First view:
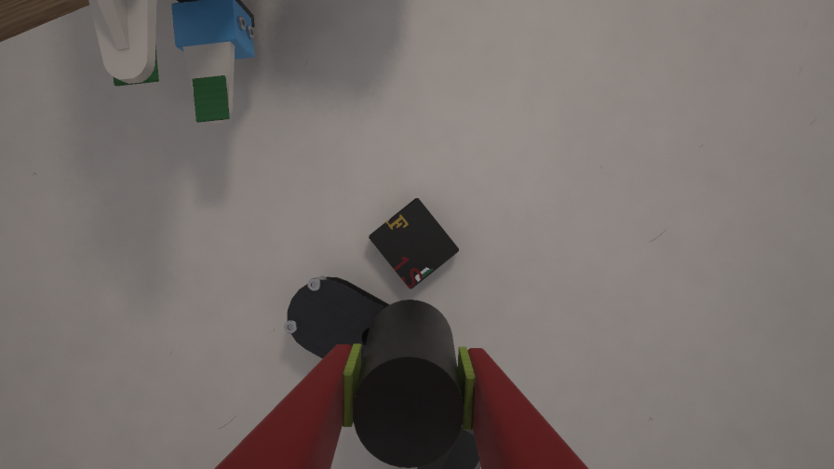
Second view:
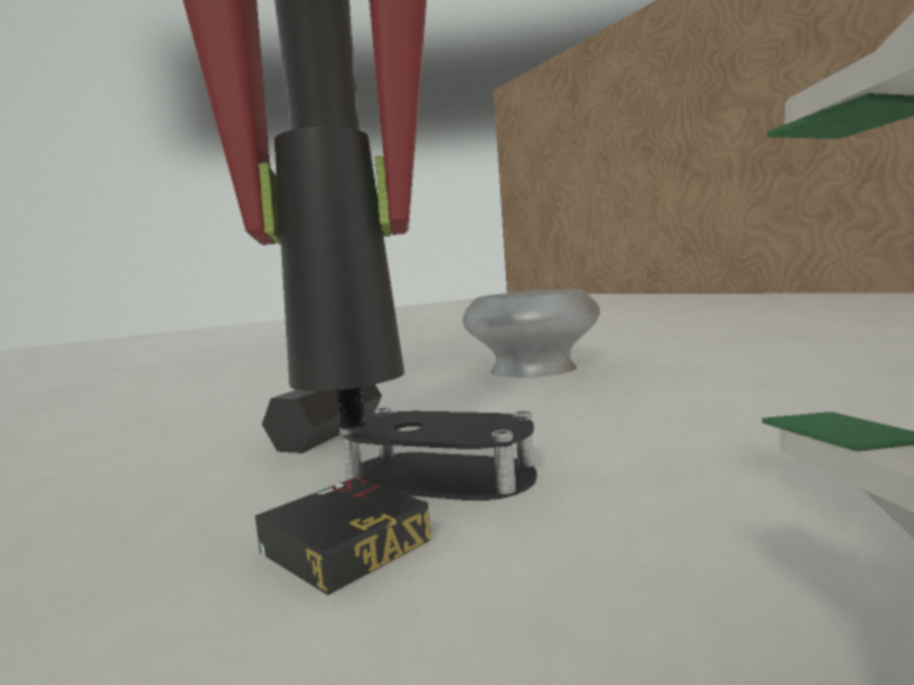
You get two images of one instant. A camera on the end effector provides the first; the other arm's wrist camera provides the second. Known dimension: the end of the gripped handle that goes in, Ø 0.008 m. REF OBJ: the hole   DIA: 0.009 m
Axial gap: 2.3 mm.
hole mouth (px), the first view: (372, 337)
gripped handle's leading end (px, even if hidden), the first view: (410, 334)
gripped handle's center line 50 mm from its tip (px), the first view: (409, 371)
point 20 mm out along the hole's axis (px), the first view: (367, 349)
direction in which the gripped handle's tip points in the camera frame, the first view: [-0.01, 0.01, 1.00]
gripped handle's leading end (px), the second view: (353, 426)
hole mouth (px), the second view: (408, 426)
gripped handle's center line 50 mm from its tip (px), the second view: (334, 253)
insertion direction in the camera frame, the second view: [0.08, 0.99, 0.13]
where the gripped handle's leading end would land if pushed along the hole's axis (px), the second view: (353, 433)
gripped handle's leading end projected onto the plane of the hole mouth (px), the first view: (410, 333)
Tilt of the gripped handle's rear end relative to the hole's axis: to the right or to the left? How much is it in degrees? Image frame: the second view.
0°
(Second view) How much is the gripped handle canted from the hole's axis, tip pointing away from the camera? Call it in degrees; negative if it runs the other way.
-1
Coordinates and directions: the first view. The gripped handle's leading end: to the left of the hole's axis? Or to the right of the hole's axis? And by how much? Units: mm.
right, 16.0 mm
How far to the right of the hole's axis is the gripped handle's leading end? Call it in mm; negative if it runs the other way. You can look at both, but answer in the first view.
+16.0
